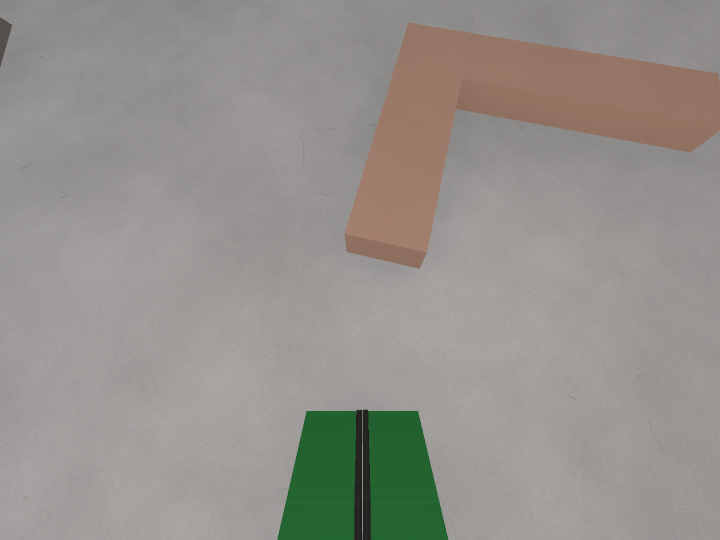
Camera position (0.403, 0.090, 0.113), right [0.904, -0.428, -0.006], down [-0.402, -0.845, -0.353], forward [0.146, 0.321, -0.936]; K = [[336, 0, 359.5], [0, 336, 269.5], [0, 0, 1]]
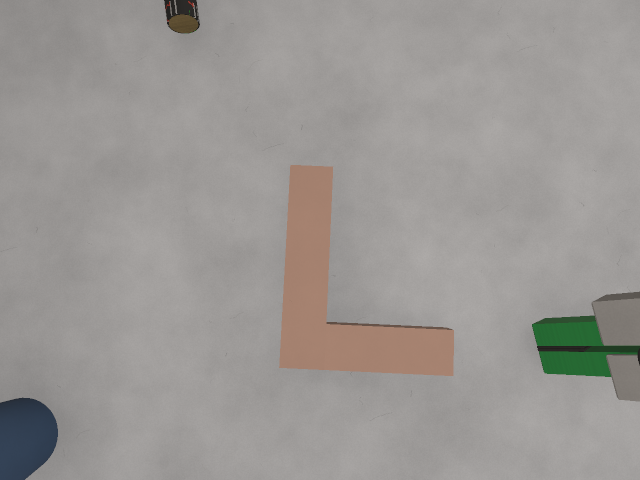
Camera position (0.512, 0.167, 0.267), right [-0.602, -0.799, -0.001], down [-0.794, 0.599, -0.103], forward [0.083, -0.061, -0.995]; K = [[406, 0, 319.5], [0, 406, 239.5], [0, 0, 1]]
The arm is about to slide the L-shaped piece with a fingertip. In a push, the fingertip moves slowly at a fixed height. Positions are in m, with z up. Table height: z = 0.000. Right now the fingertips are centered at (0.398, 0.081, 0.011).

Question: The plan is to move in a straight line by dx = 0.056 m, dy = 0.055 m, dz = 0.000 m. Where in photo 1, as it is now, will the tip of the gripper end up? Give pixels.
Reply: (439, 203)

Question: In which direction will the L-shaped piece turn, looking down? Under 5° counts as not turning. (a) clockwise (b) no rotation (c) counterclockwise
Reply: b
